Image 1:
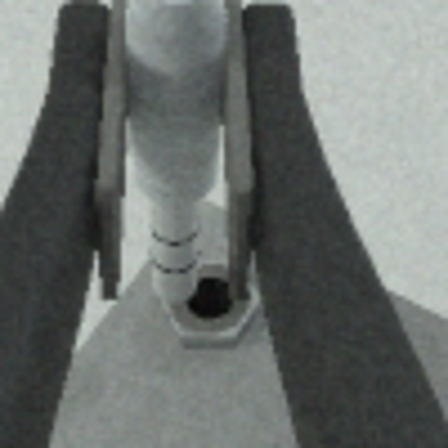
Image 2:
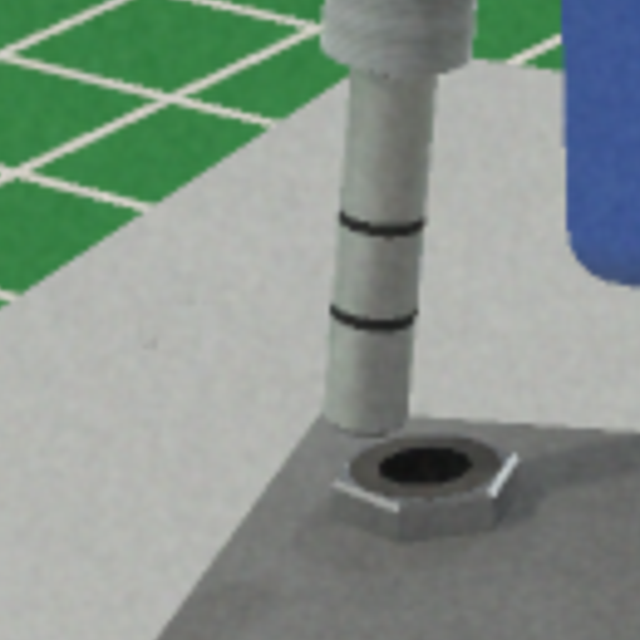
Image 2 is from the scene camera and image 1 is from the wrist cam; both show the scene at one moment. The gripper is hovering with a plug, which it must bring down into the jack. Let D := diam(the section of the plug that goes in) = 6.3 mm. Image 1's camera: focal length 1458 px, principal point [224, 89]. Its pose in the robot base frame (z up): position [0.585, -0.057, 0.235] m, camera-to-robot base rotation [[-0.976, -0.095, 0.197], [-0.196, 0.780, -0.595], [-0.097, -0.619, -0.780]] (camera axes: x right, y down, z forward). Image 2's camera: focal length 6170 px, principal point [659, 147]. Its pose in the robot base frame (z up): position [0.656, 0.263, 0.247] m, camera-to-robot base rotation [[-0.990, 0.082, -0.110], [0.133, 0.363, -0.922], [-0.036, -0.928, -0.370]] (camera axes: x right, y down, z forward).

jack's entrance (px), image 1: [210, 298]
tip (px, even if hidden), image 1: [174, 285]
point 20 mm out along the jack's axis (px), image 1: [194, 221]
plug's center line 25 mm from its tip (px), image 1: [175, 189]
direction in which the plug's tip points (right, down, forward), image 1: [-0.03, 0.59, 0.80]
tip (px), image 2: [364, 426]
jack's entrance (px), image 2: [425, 466]
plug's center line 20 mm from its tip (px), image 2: [385, 176]
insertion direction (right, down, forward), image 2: [0.04, 0.93, 0.37]
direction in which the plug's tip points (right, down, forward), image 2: [-0.10, 0.93, 0.36]
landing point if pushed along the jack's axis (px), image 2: [367, 477]
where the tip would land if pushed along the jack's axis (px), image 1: [178, 301]
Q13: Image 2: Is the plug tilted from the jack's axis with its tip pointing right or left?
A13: left
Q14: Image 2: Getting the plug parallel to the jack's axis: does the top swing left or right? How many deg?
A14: 8 degrees left
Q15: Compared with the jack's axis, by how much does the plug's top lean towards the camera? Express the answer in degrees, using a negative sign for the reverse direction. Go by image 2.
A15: 0
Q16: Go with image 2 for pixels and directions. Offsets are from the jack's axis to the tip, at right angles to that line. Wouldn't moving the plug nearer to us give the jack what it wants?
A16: No
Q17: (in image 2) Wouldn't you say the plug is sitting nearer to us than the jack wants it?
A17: Yes
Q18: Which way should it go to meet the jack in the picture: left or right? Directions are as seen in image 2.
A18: Right
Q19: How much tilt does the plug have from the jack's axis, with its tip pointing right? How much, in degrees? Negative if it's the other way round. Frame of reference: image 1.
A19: -7
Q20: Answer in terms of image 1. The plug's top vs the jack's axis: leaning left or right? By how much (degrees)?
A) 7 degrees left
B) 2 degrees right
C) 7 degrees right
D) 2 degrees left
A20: C
